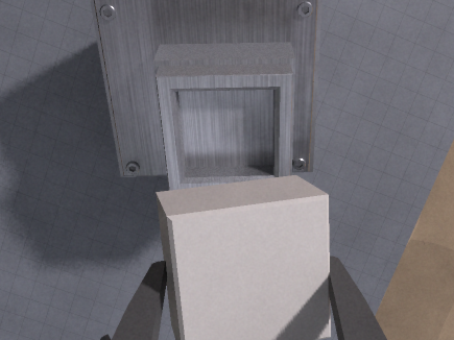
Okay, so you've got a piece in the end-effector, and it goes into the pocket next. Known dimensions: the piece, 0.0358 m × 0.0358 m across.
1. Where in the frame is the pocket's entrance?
(227, 137)
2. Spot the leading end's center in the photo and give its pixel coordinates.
(232, 249)
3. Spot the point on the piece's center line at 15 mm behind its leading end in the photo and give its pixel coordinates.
(247, 270)
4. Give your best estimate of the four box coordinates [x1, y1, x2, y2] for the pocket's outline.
[175, 91, 275, 179]
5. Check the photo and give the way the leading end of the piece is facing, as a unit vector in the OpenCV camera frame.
[-0.28, -0.27, 0.92]
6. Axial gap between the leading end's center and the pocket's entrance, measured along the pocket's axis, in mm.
91 mm
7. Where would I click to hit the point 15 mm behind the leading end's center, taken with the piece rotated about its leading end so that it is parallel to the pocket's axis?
(232, 288)
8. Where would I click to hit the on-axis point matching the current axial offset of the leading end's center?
(223, 286)
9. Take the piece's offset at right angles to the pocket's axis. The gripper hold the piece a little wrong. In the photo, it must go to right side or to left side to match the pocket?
Left side
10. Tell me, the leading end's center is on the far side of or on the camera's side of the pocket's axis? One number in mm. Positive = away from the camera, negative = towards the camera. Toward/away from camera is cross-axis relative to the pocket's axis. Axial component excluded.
-13
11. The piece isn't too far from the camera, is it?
No, it isn't.
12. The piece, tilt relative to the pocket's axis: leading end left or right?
Left
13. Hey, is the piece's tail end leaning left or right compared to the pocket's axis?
Right
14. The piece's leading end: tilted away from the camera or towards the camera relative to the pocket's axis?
Away
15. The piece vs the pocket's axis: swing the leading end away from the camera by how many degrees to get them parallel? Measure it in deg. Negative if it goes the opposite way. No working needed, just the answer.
-18.3
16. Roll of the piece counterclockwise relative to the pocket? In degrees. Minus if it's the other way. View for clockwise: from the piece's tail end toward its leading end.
0.0
